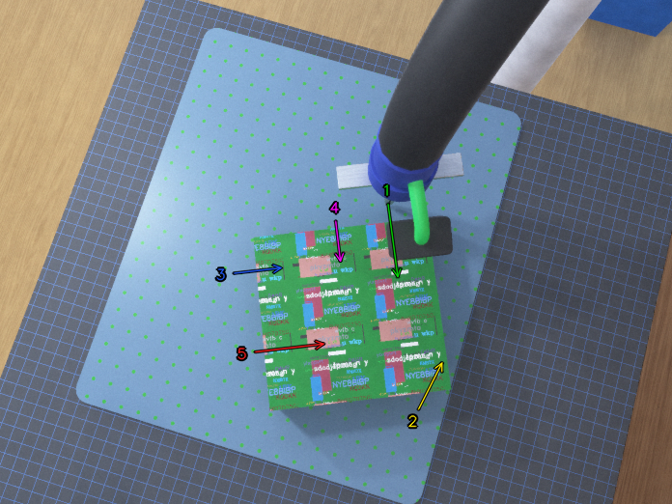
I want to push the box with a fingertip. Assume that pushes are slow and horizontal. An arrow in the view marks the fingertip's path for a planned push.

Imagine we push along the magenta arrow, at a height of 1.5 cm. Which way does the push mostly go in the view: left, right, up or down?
down

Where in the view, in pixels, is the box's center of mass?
(349, 313)

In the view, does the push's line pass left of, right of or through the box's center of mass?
Through it

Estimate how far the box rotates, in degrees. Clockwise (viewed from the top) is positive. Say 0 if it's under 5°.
0
